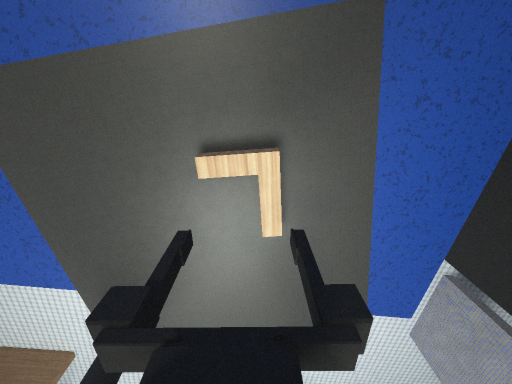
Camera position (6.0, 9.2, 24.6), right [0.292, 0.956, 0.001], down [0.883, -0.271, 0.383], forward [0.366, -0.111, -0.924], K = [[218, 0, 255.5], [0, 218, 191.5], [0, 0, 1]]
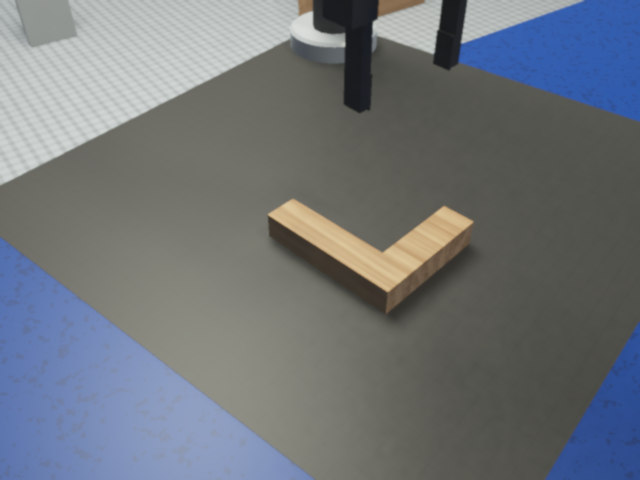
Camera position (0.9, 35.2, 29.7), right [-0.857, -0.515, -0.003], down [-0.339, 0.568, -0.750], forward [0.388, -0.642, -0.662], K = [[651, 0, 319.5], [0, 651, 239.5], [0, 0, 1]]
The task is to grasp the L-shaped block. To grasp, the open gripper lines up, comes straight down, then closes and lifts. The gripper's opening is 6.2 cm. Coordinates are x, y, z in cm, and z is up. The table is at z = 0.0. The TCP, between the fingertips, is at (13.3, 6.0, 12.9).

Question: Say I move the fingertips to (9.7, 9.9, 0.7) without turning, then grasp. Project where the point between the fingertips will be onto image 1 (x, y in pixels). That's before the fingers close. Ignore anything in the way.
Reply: (272, 135)

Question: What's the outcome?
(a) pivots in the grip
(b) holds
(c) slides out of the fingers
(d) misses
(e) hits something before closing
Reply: d
